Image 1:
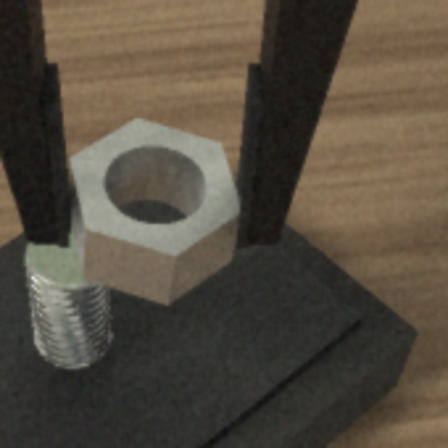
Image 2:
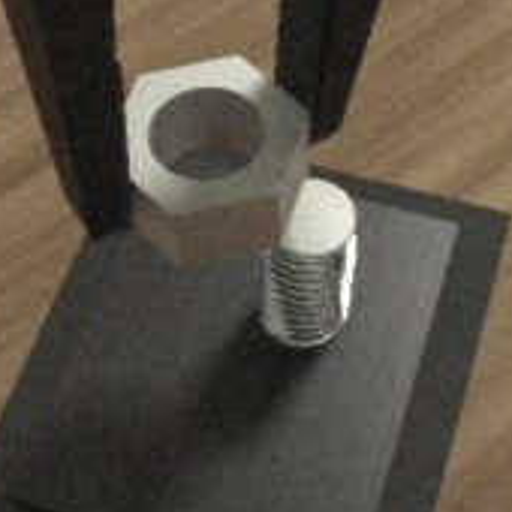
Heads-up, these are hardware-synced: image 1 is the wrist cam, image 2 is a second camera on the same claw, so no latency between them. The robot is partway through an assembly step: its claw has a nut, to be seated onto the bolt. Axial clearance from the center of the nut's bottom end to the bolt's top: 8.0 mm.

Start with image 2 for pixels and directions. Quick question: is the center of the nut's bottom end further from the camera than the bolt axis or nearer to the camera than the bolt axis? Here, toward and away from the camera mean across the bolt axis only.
Nearer
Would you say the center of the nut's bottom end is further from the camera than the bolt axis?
No
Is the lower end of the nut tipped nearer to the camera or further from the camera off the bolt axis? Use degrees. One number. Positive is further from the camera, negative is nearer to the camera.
2
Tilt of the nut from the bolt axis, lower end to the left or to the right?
Right
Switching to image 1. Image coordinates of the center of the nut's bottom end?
[148, 237]
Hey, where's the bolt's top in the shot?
[67, 252]
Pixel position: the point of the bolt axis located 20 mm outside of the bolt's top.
[61, 149]
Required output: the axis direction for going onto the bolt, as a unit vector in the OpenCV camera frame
[-0.03, 0.53, 0.85]
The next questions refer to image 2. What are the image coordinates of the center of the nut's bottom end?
[212, 189]
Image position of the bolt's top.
[308, 215]
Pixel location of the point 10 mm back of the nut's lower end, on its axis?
[206, 133]
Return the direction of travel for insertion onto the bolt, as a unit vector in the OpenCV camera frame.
[0.02, 0.52, 0.85]
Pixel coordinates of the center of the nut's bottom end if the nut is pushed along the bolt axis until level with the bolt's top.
[213, 231]
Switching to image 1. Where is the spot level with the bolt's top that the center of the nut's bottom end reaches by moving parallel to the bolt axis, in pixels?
[147, 274]
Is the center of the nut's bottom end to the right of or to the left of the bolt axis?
Right
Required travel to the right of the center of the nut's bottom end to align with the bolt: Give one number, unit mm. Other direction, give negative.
-10.8
